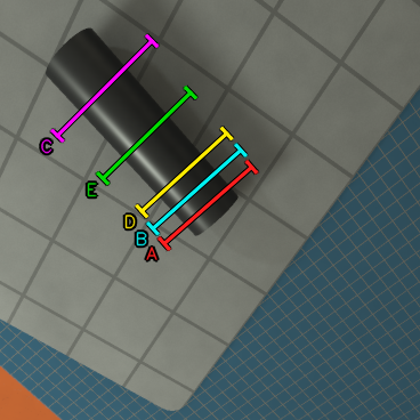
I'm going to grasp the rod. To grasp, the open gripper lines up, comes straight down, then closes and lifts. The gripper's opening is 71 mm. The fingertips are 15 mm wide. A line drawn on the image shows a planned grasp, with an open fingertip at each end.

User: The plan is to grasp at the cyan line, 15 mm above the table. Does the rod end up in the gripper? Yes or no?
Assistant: Yes
